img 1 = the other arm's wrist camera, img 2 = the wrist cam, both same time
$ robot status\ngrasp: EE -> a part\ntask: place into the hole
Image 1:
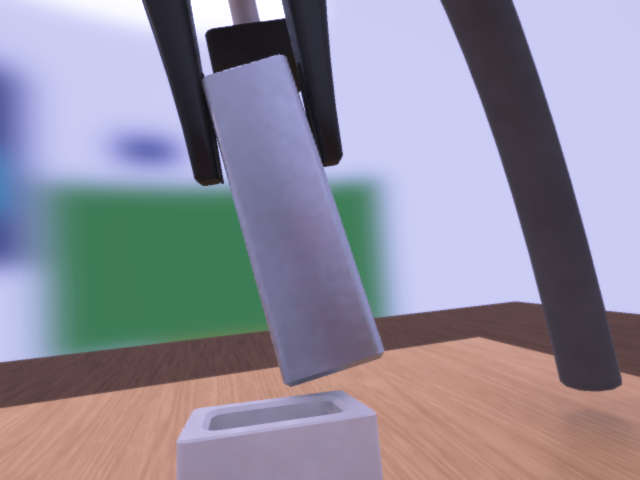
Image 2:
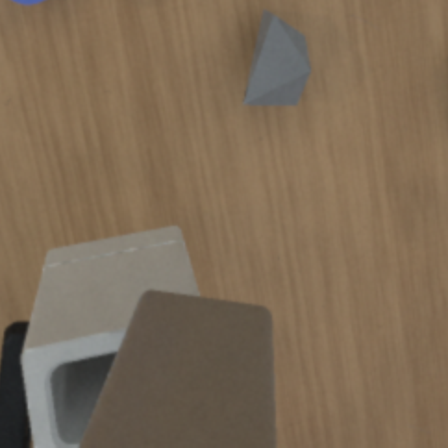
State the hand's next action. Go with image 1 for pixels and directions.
Tilt the part's rear end 12.7° right, pivoting on its tip. Turn it 14.4° counterclockwise, as seen from its rear end. Move the part 13.9 mm left and 13.8 mm towards the camera. Then slide it straight in.

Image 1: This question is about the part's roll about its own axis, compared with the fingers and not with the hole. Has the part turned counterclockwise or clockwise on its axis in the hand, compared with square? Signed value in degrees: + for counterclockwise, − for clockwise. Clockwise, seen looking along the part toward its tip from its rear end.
-7.8
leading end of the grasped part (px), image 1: x=335, y=368
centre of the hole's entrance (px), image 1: x=276, y=410
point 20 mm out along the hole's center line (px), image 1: x=271, y=311
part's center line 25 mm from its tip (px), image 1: x=306, y=272
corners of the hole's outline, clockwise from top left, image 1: x=212, y=410, x=328, y=394, x=348, y=410, x=205, y=430
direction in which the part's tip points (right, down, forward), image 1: [0.30, 0.93, -0.20]
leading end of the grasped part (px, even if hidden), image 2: x=202, y=333
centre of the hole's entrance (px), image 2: x=123, y=394
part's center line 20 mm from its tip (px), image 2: x=191, y=396
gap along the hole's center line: 5.2 mm
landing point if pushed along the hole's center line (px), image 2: x=199, y=319
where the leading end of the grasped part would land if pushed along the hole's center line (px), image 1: x=337, y=391
